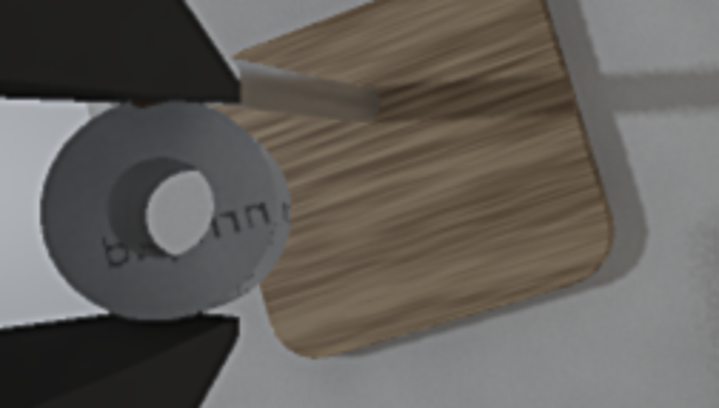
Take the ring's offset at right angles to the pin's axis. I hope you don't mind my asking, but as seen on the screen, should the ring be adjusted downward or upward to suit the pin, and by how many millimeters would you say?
Upward, 18.6 mm
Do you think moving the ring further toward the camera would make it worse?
Yes
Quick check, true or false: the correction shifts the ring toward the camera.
False
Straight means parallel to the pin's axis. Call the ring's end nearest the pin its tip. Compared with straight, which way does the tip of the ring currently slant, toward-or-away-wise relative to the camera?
Away from the camera
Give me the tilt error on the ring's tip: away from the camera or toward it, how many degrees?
Away from the camera, 23°
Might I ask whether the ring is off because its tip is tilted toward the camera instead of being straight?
No
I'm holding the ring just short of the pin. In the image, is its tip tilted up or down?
Down
